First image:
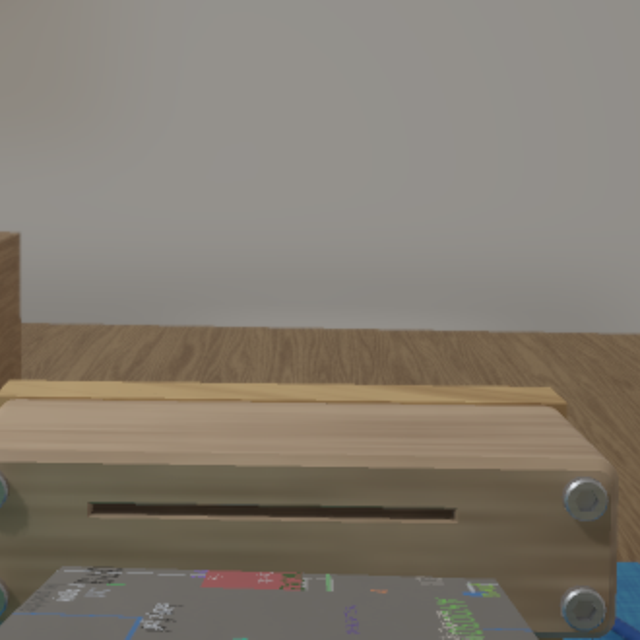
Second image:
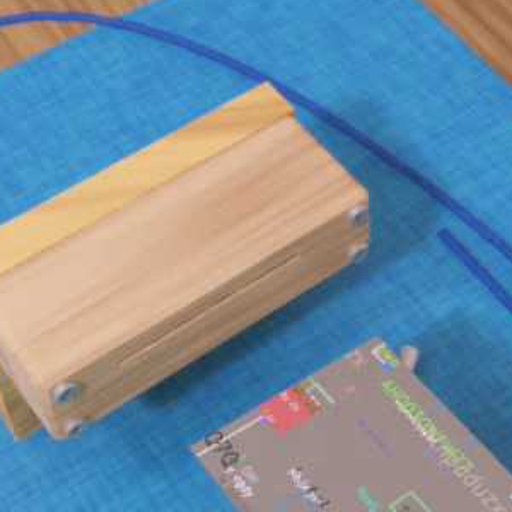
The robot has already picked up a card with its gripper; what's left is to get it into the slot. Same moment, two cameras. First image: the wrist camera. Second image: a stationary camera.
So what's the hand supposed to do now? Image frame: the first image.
Swing the card's back end 2 degrees right and 10 degrees away from the camera, pivoting on its tip. Move the card 2.2 mm away from the camera. Then push it straight in.
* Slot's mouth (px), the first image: [272, 512]
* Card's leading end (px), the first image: [275, 575]
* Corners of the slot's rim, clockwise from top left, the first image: [95, 504], [450, 510], [450, 520], [95, 515]
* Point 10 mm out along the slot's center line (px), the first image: [273, 534]
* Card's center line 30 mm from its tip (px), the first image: [267, 630]
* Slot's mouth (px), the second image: [212, 307]
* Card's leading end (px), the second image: [286, 390]
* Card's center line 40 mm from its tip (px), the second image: [379, 498]
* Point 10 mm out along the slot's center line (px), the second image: [234, 333]
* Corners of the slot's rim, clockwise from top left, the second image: [122, 359], [296, 254], [296, 257], [122, 363]
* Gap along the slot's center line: 32.9 mm
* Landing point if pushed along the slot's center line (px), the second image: [211, 302]
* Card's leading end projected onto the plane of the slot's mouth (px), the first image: [271, 497]
